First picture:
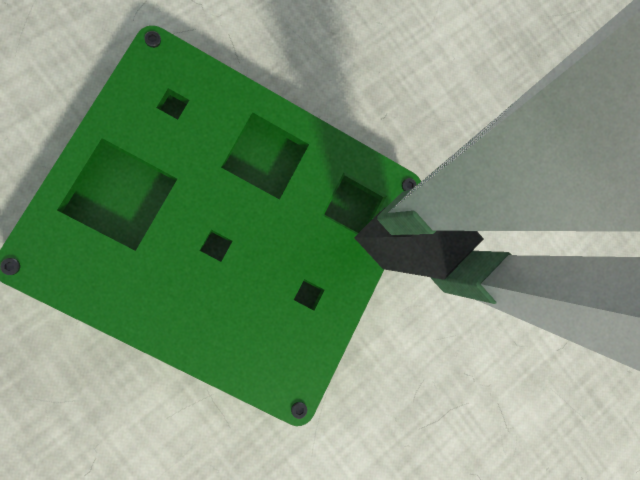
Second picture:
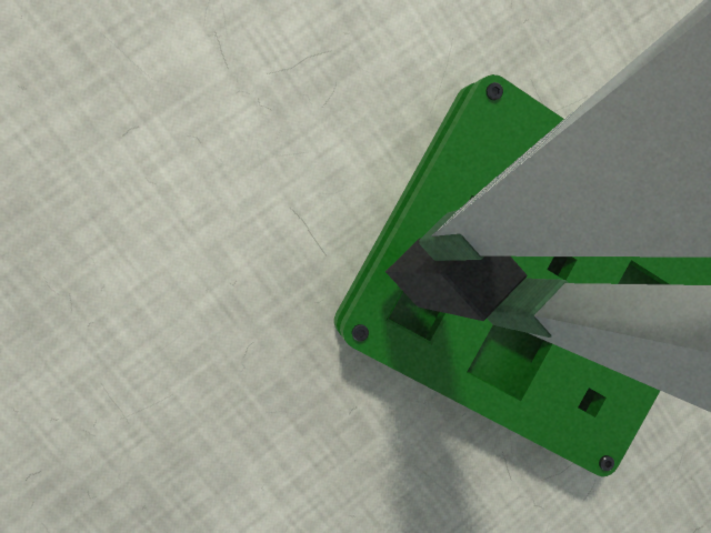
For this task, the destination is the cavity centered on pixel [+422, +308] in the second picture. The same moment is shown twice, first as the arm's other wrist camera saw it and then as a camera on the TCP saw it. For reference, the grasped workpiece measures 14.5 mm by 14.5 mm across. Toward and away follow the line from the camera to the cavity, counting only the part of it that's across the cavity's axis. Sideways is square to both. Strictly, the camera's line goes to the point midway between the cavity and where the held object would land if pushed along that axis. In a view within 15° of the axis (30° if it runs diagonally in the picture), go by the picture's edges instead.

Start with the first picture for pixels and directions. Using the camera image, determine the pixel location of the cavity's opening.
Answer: (354, 205)
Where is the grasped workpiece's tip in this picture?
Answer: (382, 238)
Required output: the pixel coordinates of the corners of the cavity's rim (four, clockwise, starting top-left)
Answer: (345, 174), (384, 196), (364, 236), (324, 214)
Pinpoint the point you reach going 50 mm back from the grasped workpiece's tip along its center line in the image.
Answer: (445, 237)
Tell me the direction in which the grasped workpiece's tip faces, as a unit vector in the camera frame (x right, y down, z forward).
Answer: [-0.19, 0.00, 0.98]
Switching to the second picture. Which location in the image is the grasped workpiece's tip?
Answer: (417, 272)
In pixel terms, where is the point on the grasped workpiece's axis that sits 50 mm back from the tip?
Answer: (484, 274)
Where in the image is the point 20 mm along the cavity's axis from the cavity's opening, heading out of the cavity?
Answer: (442, 320)
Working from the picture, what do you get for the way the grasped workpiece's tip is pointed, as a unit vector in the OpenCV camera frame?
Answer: [-0.19, 0.00, 0.98]
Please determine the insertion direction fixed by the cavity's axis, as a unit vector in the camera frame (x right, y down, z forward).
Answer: [-0.19, -0.11, 0.98]
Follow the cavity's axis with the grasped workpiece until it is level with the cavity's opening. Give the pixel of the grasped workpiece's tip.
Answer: (405, 267)
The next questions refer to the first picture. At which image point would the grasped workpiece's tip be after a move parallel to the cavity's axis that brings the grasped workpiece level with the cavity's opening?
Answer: (371, 242)
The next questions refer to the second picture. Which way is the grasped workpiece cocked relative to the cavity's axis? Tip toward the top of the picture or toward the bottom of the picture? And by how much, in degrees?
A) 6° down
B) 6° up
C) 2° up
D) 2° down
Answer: A
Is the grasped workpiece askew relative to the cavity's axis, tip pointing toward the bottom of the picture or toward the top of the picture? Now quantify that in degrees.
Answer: Down, 6°
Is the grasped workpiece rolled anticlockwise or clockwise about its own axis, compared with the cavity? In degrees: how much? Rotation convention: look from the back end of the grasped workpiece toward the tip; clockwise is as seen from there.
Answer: Clockwise, 18°
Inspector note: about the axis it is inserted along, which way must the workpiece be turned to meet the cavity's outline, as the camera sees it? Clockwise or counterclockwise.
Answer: counterclockwise
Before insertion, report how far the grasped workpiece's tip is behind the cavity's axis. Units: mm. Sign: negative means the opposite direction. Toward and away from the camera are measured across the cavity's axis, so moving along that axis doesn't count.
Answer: -11
